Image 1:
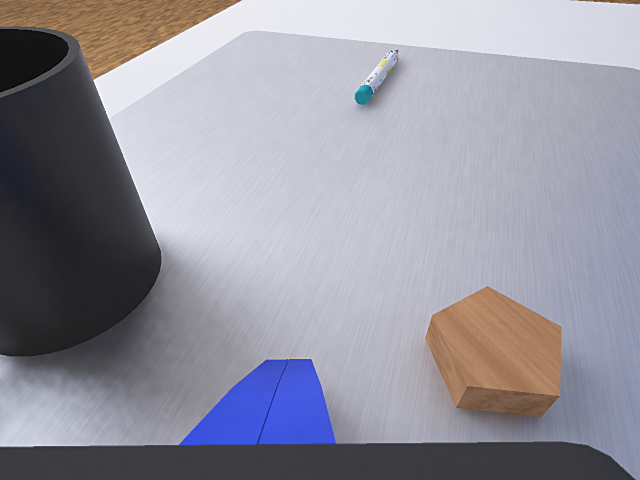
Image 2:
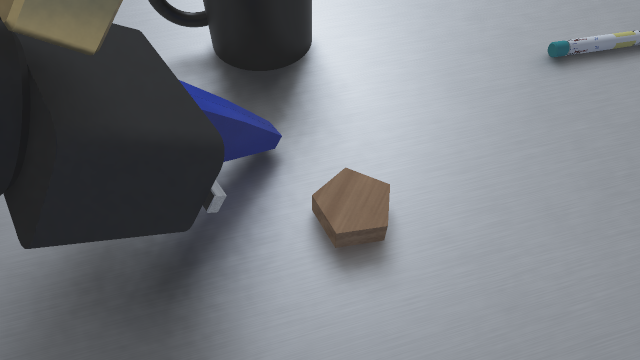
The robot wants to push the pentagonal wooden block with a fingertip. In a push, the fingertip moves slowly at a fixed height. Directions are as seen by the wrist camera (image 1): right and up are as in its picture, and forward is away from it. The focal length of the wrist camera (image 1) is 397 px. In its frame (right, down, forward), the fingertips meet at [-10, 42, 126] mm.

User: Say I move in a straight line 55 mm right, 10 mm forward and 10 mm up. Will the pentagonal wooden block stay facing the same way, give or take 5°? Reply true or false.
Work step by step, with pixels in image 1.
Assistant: The push goes from [289, 371] to [451, 332].
In image 1, it goes mostly right.
The center of mass is at [493, 350].
The push's line passes above the center of mass.
Pushing right, above the center of mass, turns it clockwise.
Answer: false
